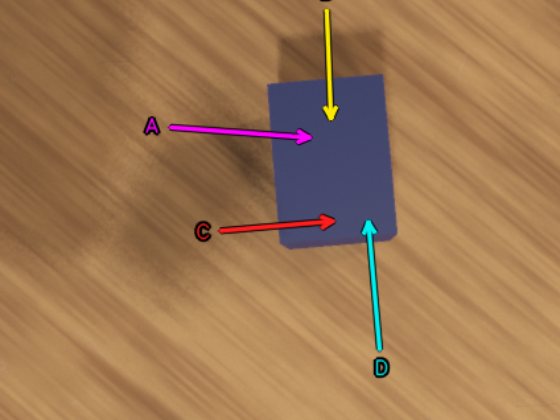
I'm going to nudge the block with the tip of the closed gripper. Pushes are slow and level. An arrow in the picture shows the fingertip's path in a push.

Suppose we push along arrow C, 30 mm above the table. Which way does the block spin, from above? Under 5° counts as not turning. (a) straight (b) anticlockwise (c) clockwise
b
